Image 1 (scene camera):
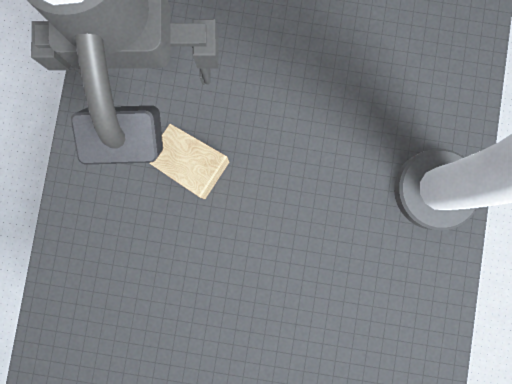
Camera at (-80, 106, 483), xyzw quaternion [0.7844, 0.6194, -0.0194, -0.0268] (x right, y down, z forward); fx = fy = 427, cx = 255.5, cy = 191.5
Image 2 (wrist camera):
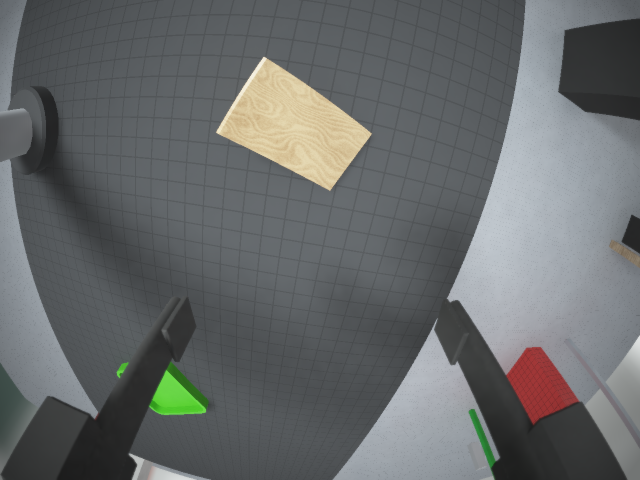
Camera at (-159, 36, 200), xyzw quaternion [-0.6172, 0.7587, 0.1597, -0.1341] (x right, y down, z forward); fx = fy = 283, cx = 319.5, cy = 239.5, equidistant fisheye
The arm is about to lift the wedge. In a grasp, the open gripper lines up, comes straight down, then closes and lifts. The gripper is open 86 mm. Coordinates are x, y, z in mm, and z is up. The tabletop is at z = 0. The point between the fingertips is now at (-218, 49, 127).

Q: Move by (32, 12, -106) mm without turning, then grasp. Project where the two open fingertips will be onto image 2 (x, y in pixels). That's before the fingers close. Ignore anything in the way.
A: (223, 171) and (355, 171)

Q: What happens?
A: It slips out of the fingers as they lift.
